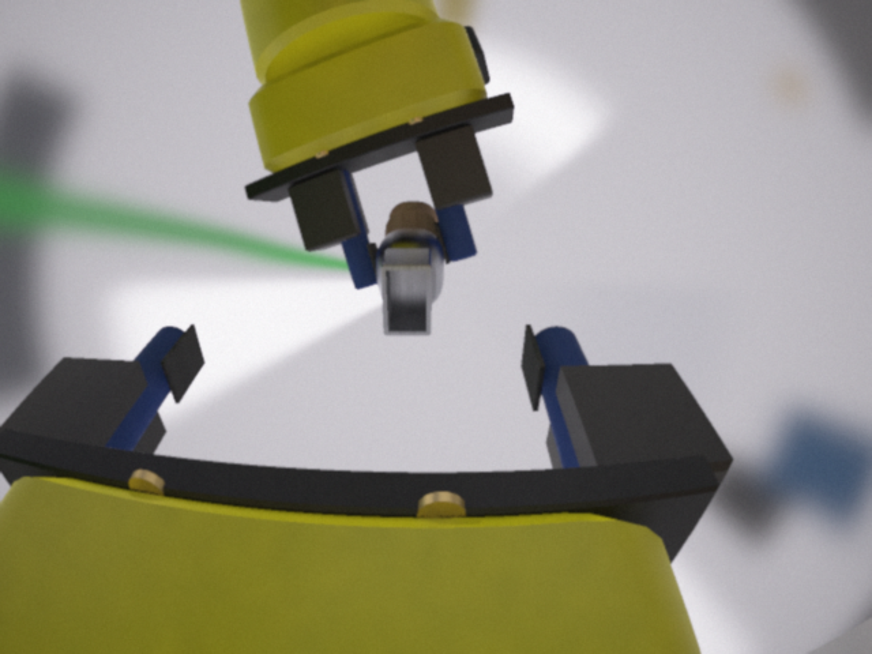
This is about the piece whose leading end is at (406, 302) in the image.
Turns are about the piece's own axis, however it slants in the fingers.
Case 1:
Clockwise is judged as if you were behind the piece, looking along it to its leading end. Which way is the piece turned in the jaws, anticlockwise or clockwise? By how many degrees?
Anticlockwise, 18.5 degrees

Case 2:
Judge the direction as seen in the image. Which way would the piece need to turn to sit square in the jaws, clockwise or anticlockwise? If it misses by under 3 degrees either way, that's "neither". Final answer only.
Anticlockwise

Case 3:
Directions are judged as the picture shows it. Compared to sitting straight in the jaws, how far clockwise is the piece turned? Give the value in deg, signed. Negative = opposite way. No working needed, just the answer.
18.5

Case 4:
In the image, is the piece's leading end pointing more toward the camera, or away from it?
Toward
